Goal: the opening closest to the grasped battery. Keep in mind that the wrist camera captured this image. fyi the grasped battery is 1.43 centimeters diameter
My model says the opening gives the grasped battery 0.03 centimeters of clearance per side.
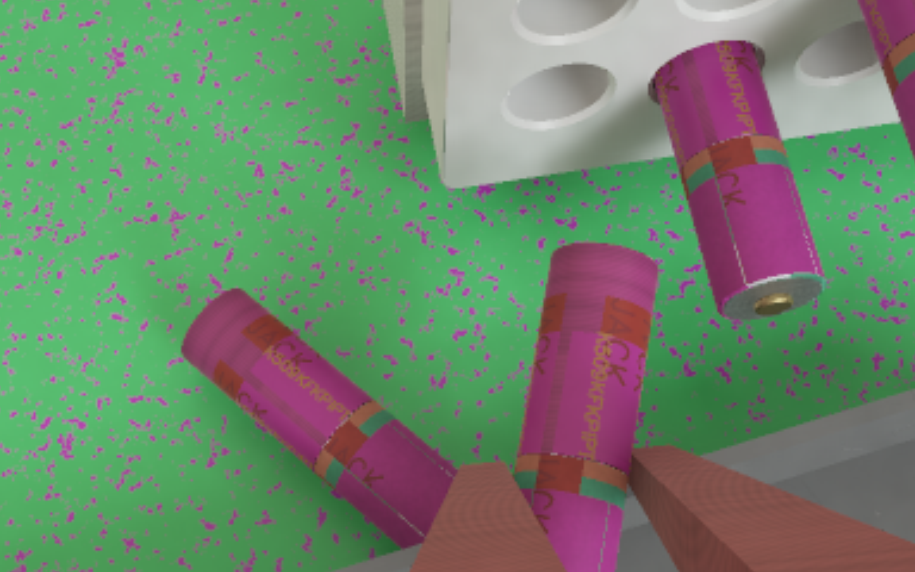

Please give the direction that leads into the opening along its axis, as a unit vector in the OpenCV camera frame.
[-0.13, -0.91, 0.38]
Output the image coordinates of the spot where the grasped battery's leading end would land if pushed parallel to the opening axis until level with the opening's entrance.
(562, 84)
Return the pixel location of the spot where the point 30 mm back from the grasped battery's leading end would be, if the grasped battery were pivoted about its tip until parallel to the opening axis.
(656, 474)
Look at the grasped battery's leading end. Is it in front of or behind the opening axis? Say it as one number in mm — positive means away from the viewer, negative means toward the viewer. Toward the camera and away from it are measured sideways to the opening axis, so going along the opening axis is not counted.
-3.2
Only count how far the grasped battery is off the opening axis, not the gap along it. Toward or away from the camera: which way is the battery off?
Toward the camera
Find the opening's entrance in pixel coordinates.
(558, 97)
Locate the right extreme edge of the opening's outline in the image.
(609, 83)
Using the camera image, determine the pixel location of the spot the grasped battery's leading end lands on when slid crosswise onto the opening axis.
(600, 271)
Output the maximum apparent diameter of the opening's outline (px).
105 px
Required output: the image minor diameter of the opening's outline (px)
53 px
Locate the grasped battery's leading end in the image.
(605, 260)
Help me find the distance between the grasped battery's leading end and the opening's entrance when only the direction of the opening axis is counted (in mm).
28.2 mm
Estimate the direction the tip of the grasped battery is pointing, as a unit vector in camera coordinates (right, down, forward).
[0.20, -0.94, 0.26]
